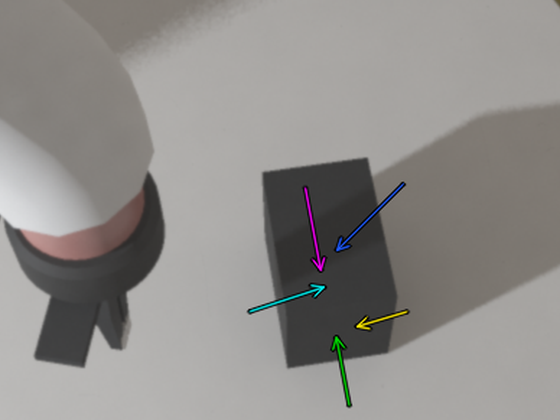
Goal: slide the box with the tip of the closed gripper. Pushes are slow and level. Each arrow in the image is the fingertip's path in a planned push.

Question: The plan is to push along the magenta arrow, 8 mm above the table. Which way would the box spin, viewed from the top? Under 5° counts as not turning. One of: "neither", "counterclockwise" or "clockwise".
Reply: neither

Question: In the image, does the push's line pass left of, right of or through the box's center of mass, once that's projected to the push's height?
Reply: Through it

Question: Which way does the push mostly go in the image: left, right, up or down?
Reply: down

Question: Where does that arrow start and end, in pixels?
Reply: From (305, 187) to (320, 269)
